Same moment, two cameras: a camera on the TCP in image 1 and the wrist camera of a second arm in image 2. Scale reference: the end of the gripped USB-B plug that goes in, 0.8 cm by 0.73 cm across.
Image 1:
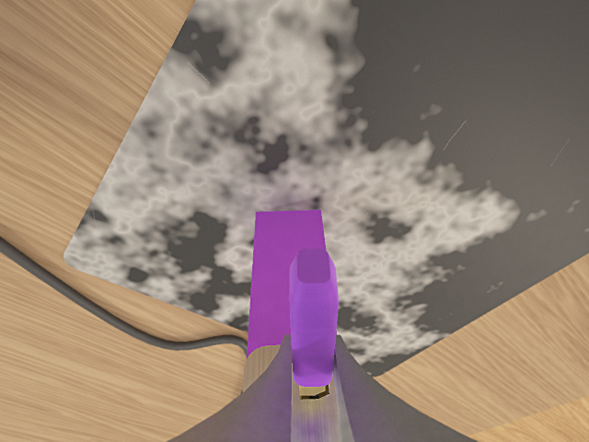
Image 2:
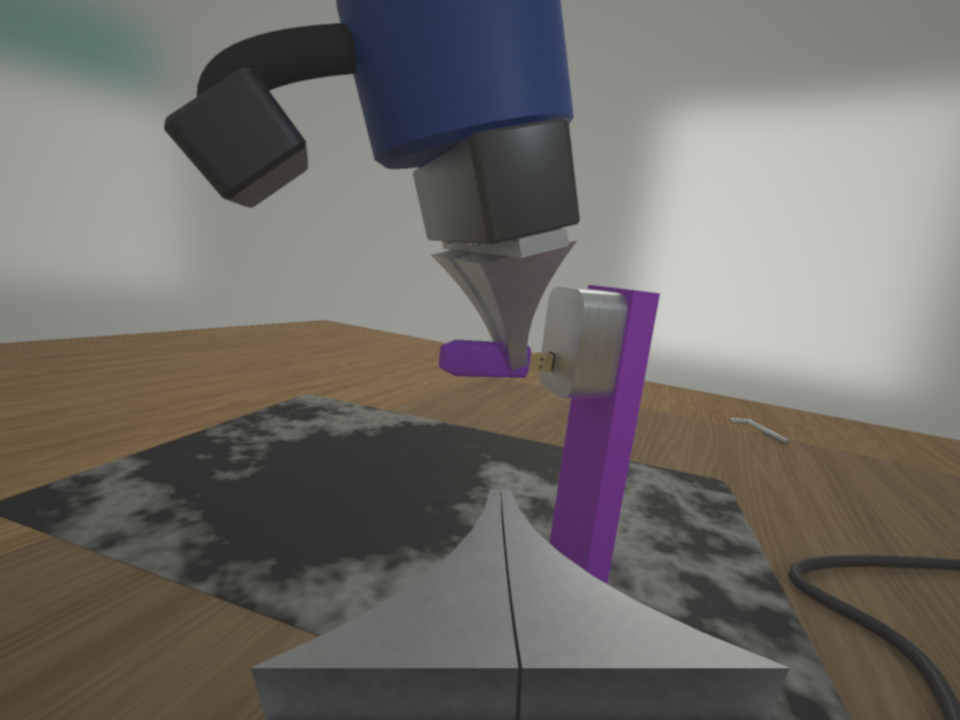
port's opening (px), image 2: (549, 360)
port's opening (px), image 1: (314, 384)
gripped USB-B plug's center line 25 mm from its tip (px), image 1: (312, 334)

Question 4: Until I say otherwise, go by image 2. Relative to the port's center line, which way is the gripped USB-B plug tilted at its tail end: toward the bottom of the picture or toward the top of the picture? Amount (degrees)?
0.4° up

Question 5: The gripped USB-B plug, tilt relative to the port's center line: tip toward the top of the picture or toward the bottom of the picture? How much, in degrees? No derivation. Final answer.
0.4° down
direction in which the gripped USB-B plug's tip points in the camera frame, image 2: [0.93, 0.04, 0.37]

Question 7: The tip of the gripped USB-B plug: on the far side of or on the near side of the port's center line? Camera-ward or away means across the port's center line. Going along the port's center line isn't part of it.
near side

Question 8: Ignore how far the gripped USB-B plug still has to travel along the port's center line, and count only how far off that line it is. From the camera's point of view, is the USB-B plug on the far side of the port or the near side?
The near side
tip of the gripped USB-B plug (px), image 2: (548, 361)
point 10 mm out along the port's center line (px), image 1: (315, 366)
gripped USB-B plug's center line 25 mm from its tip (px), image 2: (498, 359)

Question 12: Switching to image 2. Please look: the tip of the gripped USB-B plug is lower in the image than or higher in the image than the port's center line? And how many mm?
0 mm
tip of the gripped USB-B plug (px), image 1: (311, 381)
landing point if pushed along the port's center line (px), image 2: (550, 361)
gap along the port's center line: 1 mm
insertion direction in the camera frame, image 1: [0.01, 0.75, 0.66]
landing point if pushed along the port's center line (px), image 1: (311, 383)

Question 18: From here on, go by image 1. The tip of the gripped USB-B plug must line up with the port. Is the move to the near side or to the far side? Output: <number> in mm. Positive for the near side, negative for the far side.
0
